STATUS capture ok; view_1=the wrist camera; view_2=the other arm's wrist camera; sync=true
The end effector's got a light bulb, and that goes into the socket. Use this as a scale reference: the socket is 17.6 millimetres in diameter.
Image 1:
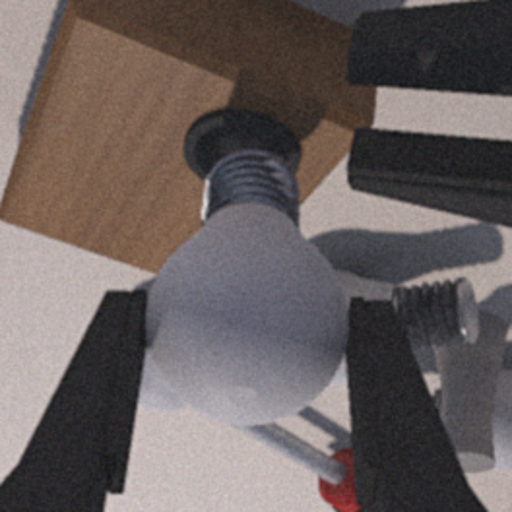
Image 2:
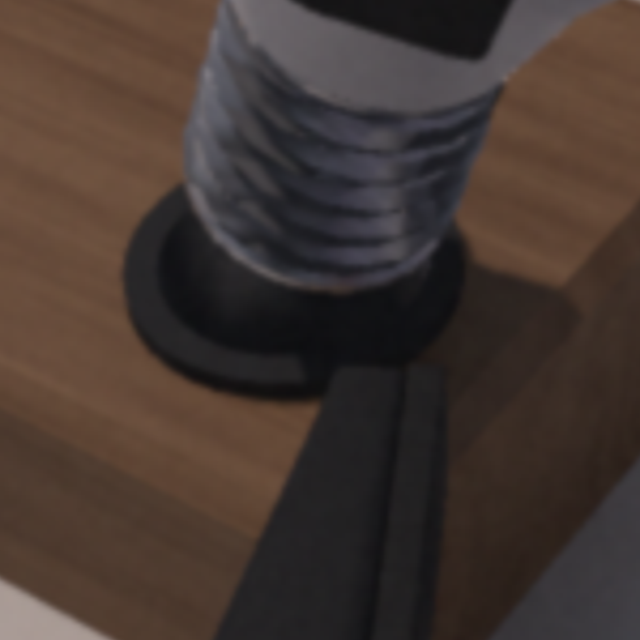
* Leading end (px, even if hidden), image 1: (252, 187)
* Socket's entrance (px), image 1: (241, 157)
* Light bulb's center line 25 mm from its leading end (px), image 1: (248, 277)
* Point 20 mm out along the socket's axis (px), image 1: (226, 245)
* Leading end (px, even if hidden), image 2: (316, 186)
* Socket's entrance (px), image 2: (292, 258)
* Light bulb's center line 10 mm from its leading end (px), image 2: (352, 76)
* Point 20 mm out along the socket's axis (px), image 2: (261, 6)
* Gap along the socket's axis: 9 mm
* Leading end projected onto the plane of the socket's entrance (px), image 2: (328, 297)
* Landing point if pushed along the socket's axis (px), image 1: (258, 147)

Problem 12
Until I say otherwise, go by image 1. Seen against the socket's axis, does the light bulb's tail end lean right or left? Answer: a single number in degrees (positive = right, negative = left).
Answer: 3

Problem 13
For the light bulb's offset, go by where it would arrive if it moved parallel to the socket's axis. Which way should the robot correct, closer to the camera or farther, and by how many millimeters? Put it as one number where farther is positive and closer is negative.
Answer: +3 mm

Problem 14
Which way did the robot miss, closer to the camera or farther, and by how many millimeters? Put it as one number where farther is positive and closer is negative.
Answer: -3 mm

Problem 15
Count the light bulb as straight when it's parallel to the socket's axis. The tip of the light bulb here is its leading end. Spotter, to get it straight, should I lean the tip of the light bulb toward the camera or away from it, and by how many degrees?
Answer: Toward the camera, 18°

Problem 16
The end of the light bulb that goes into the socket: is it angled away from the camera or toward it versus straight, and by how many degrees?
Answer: Away from the camera, 18°

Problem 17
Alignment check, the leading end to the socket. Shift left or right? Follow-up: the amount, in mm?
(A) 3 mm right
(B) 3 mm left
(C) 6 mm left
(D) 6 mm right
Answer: B

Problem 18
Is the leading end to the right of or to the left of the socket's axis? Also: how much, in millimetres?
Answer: 3 mm right
